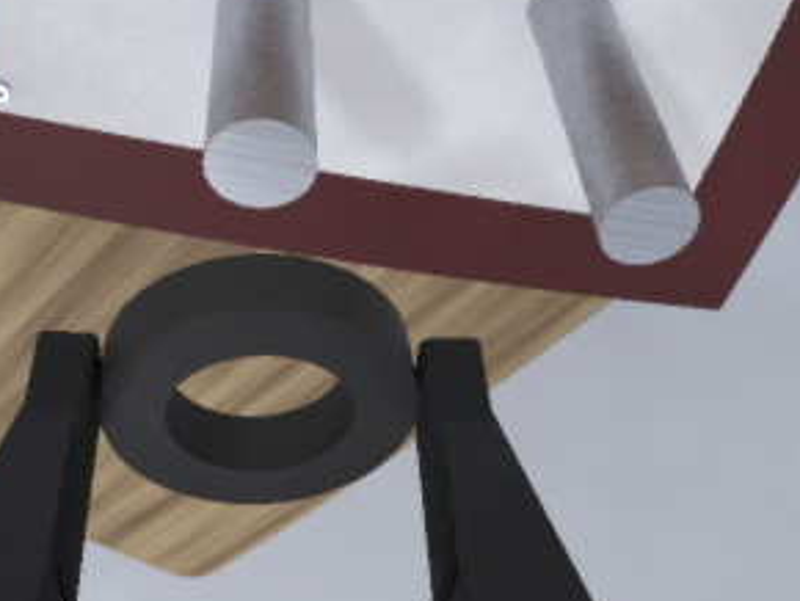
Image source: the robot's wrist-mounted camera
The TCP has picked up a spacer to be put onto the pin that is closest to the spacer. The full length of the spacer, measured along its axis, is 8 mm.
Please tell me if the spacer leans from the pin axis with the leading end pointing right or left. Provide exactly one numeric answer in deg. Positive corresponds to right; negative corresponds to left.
-3

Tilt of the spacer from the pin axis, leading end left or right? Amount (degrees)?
3° left

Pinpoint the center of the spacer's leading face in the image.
(256, 360)

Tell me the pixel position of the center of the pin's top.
(260, 164)

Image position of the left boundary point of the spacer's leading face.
(103, 362)

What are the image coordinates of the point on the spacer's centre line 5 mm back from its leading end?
(258, 395)

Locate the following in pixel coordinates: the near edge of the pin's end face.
(261, 119)

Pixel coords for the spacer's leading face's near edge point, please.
(258, 251)

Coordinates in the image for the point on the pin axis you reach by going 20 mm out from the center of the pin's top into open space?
(258, 272)

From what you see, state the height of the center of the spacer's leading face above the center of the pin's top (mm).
33.2

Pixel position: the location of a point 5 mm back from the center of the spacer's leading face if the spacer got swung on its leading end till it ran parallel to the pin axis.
(256, 395)

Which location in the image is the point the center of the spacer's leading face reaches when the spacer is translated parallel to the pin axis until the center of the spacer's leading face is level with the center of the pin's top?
(260, 167)
